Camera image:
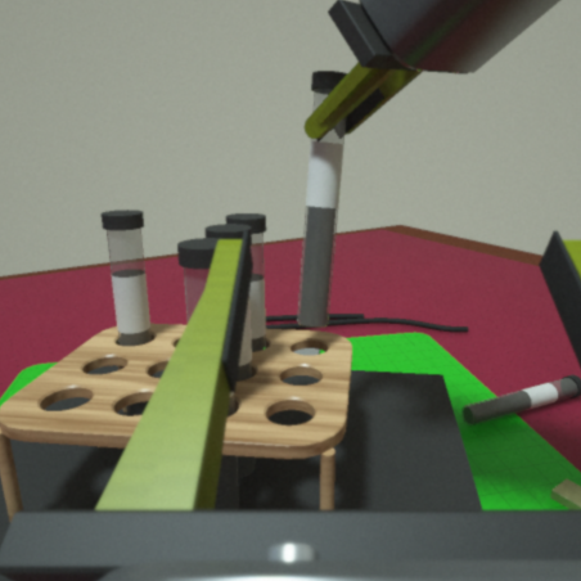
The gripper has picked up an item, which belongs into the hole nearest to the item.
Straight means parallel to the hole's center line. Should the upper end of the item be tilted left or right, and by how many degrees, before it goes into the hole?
Left, 4 degrees
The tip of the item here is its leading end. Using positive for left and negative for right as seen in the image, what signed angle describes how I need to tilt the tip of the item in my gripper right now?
-4°
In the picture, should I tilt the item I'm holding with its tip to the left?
No
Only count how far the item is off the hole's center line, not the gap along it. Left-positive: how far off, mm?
-1.5 mm
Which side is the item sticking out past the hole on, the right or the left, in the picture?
right
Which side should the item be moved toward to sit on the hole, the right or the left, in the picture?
left
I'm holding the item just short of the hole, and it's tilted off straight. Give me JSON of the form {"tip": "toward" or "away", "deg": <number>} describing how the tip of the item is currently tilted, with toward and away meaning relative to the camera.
{"tip": "toward", "deg": 6}
